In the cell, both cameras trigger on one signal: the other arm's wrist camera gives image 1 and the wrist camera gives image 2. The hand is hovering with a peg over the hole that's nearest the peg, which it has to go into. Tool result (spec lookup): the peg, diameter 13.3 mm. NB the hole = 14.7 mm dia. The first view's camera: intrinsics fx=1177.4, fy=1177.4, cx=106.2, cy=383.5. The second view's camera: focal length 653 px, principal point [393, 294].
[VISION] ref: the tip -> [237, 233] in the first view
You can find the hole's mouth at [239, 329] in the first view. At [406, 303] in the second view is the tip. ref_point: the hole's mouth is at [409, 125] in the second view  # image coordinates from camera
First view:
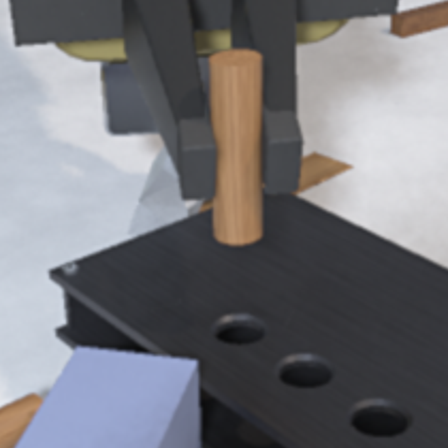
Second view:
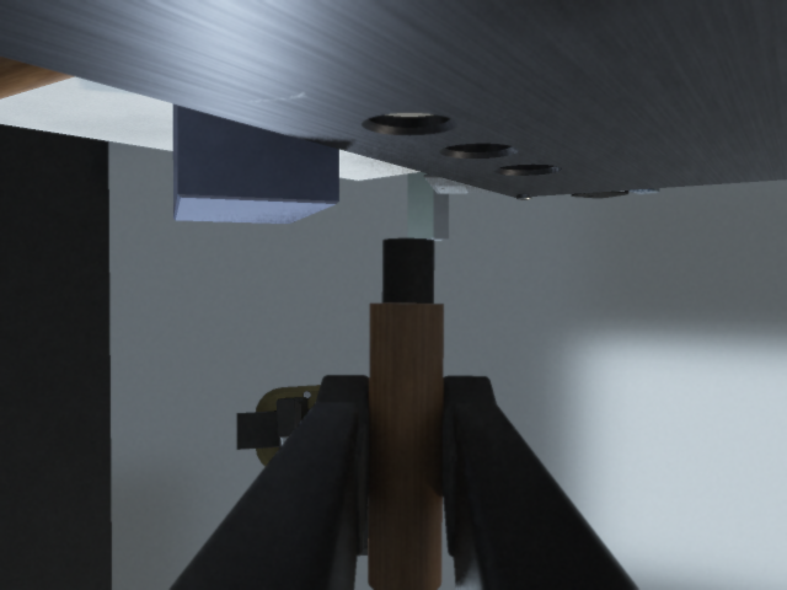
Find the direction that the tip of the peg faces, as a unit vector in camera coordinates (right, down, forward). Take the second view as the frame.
[0.01, -1.00, 0.00]
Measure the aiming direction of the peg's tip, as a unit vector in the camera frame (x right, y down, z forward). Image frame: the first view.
[0.07, 0.84, 0.54]
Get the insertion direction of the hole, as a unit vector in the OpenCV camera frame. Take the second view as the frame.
[0.00, -1.00, -0.03]
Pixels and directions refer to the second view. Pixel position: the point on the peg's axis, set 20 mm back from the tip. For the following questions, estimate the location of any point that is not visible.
[405, 415]
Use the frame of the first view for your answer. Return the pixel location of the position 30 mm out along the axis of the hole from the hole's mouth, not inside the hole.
[238, 238]
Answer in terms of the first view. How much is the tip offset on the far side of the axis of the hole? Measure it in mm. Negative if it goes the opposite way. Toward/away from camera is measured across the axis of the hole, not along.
-0.3
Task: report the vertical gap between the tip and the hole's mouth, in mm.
31.8
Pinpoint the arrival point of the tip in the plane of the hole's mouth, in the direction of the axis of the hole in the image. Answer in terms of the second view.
[407, 125]
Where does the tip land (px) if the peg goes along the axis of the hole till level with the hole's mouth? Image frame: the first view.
[238, 329]
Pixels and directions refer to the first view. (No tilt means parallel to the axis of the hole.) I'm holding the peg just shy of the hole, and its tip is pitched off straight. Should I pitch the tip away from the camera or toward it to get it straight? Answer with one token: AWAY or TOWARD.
AWAY
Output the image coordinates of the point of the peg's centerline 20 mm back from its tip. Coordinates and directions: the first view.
[236, 166]
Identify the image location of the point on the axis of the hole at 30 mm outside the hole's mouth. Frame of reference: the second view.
[408, 293]
